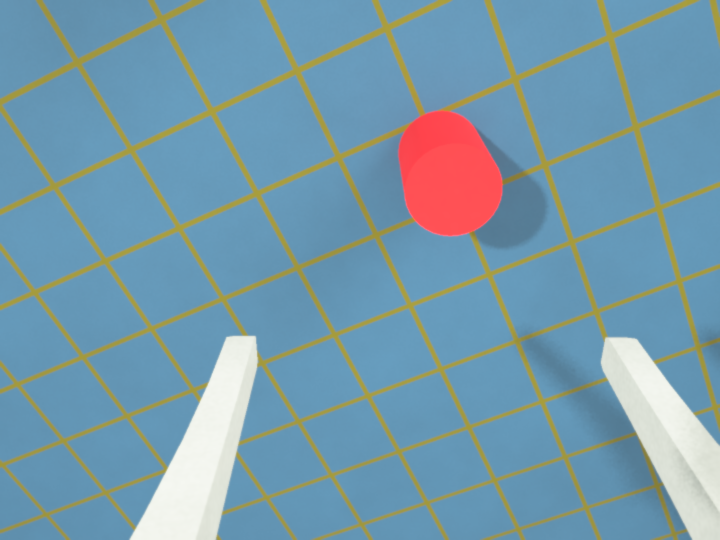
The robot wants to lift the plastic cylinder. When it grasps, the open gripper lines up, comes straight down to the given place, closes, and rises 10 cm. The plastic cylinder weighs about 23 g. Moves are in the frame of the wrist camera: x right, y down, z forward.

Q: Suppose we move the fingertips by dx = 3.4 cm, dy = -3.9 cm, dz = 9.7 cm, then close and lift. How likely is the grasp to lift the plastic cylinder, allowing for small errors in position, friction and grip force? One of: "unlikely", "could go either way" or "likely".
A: unlikely

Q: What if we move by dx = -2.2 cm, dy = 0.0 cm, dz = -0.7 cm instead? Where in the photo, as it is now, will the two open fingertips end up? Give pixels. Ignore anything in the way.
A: (113, 353) and (481, 355)

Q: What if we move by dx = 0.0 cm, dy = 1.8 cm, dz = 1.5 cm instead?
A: (269, 436) and (577, 437)

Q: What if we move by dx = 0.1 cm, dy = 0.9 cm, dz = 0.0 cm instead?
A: (260, 403) and (606, 405)
